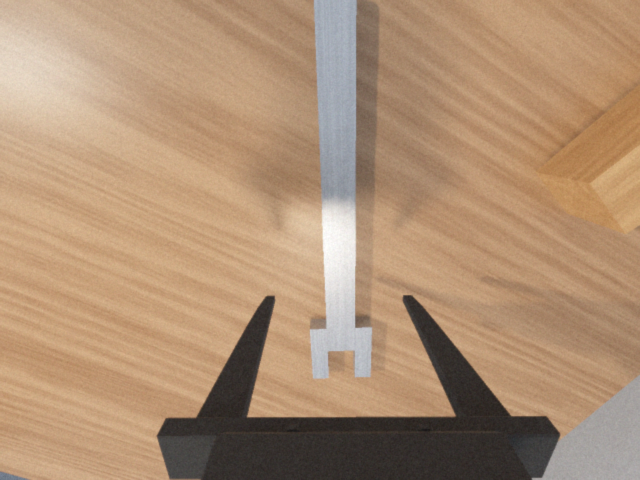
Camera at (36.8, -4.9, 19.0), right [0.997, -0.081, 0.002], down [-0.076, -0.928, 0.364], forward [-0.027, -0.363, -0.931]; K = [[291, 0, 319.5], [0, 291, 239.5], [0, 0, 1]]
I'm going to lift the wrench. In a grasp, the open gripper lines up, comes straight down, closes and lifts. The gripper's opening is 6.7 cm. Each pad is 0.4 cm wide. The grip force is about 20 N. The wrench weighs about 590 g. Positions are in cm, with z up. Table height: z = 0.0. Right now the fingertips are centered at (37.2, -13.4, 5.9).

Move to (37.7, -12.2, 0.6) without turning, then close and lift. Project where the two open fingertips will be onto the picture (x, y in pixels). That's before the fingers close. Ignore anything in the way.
(291, 239) and (390, 238)

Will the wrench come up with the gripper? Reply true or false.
true
